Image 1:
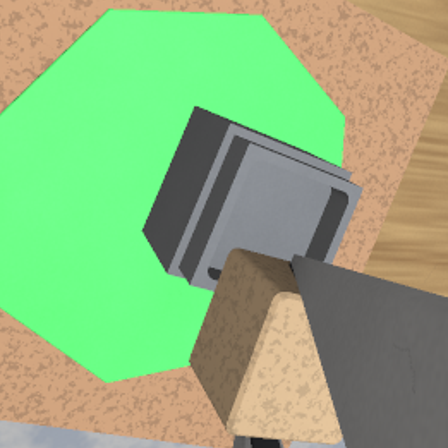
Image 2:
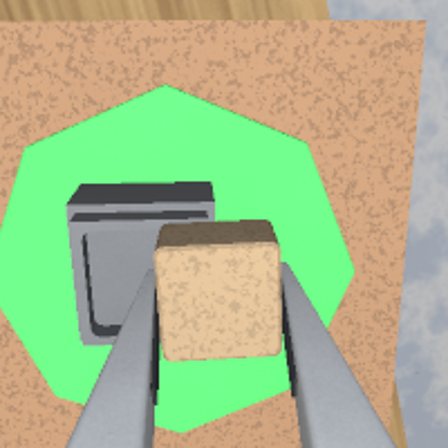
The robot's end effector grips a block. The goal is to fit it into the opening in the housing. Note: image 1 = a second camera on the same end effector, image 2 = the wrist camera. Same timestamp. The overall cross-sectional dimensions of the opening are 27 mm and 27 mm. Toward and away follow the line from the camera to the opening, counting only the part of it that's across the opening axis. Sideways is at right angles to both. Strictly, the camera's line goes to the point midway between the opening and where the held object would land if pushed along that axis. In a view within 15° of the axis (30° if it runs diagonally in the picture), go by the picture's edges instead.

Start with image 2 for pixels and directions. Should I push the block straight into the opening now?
No. Shift the block 18 mm left and 3 mm to the far side. Then guide it straight in.

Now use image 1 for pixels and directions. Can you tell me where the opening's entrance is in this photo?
(281, 234)

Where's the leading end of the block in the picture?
(259, 314)

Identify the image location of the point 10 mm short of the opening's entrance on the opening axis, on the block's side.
(306, 254)

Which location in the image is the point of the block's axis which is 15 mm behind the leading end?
(296, 356)

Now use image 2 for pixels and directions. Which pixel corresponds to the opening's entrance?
(143, 284)

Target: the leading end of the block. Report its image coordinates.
(218, 273)

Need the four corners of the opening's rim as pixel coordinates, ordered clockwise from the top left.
(80, 231), (198, 228), (201, 333), (91, 337)

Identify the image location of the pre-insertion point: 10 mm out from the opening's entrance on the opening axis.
(140, 300)

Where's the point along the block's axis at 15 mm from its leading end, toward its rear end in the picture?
(219, 296)

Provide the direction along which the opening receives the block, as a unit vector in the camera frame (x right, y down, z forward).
[-0.08, -0.37, 0.93]

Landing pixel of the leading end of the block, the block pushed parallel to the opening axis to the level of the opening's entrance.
(218, 272)

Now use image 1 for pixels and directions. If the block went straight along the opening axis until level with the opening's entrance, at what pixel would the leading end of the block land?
(257, 313)

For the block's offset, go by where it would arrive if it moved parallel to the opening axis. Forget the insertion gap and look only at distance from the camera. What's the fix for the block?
Move it toward the camera.

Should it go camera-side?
Yes.
